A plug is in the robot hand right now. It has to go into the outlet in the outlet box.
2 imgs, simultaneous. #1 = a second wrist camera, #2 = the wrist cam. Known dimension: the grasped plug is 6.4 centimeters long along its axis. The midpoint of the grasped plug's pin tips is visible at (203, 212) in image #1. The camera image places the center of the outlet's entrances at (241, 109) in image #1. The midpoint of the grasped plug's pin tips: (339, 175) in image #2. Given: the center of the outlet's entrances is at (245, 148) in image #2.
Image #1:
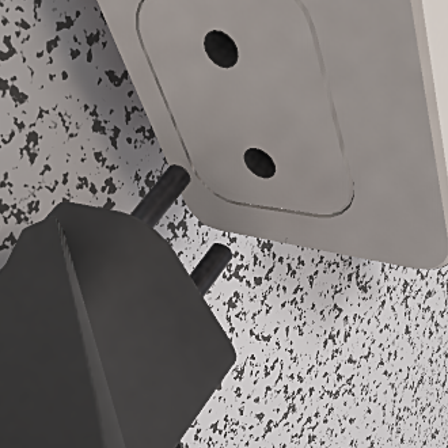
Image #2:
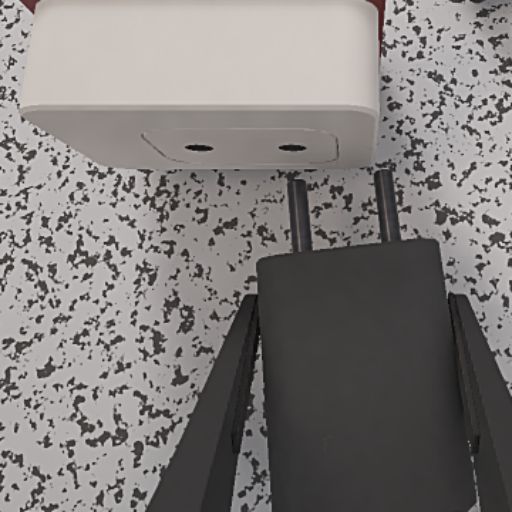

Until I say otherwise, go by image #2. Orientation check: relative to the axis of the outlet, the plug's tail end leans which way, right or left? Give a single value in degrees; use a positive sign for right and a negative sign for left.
6
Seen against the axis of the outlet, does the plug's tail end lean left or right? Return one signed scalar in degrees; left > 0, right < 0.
-6
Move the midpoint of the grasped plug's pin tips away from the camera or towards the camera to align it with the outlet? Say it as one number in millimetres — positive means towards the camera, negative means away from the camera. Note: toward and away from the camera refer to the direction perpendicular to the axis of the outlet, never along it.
11.0
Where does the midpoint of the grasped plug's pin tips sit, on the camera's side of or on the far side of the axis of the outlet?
Far side
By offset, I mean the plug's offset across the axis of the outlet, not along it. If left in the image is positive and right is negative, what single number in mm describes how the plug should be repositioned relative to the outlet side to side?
+19.9 mm
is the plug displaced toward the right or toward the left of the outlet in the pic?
toward the right
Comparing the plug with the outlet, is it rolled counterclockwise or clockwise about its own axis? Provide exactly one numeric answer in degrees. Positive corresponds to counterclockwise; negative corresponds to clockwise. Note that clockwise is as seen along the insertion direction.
0
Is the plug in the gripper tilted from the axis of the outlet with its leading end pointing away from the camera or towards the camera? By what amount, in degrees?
Away, 1 deg
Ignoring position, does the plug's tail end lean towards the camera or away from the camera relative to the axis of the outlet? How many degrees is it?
Towards, 1 deg
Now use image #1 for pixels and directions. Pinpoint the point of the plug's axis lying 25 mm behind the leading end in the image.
(118, 321)
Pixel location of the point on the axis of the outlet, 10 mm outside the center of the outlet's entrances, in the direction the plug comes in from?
(199, 150)
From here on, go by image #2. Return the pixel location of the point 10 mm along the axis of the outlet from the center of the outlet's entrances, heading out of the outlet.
(243, 197)
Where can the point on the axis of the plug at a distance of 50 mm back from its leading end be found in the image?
(366, 425)
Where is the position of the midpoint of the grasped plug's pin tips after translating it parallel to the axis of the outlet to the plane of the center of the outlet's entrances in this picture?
(339, 161)
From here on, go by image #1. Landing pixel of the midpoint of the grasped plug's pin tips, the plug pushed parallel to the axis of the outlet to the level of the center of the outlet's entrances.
(214, 201)
